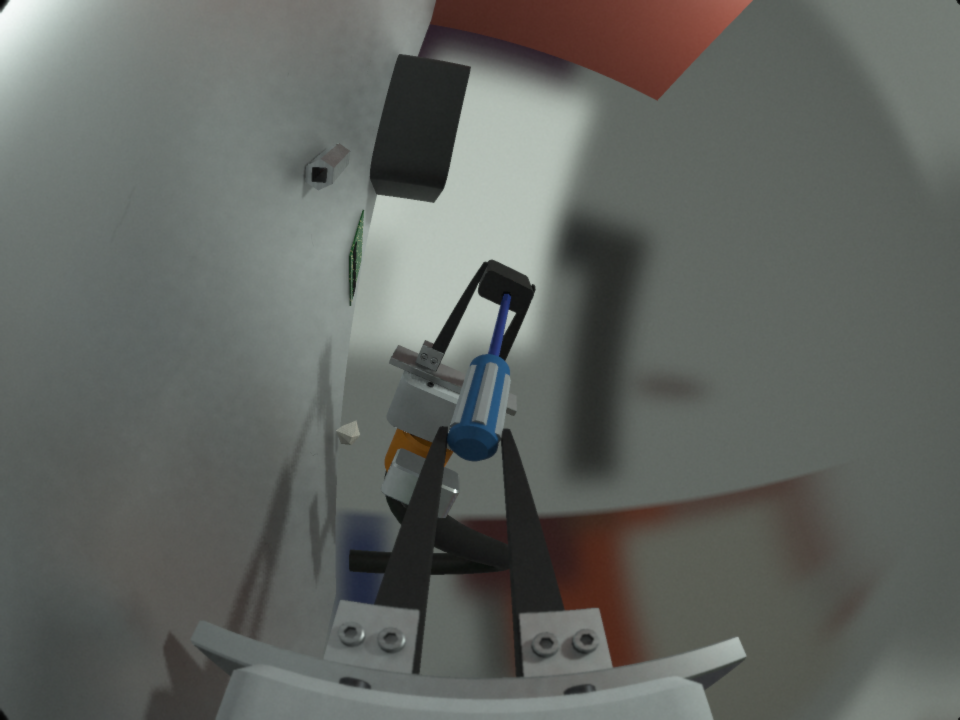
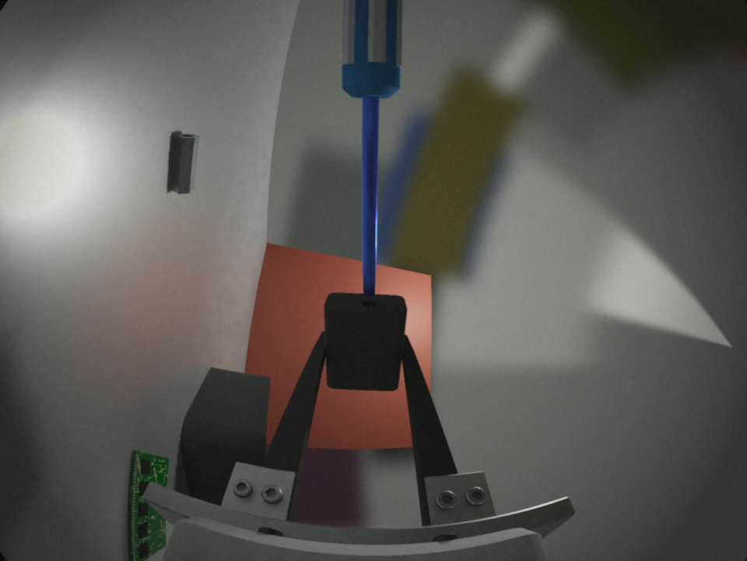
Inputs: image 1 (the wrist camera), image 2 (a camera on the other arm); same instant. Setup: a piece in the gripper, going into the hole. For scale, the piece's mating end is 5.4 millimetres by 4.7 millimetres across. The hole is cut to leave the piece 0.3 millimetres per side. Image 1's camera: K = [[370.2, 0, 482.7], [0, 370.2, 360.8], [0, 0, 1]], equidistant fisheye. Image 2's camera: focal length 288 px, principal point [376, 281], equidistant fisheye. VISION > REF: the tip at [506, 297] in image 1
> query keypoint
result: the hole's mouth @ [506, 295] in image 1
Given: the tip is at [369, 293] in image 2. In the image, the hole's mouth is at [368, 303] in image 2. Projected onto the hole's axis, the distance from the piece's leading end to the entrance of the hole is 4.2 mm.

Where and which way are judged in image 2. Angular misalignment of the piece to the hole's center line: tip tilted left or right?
Right
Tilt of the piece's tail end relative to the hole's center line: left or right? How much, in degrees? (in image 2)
2.1° left
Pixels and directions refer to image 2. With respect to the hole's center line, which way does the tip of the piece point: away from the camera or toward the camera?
Away
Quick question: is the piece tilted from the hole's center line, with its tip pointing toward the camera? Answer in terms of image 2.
No
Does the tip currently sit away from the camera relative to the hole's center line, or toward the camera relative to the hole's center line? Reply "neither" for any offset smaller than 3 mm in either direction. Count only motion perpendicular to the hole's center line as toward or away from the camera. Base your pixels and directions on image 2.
neither
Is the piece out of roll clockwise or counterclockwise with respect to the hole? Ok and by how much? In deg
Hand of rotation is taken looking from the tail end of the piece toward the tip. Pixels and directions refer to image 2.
Hard to tell from this view: somewhere between 13.0° clockwise and 15.0° counterclockwise. A closer look or another angle would help.
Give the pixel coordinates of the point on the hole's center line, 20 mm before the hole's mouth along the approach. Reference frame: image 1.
[507, 305]
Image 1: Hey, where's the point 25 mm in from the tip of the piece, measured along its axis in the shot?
[502, 316]
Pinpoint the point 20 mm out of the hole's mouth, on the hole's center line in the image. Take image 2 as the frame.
[370, 255]
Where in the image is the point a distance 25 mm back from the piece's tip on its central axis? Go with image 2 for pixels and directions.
[369, 235]
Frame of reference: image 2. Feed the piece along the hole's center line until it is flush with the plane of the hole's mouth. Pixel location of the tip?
[368, 303]
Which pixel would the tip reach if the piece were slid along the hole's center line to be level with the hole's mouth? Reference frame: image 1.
[506, 295]
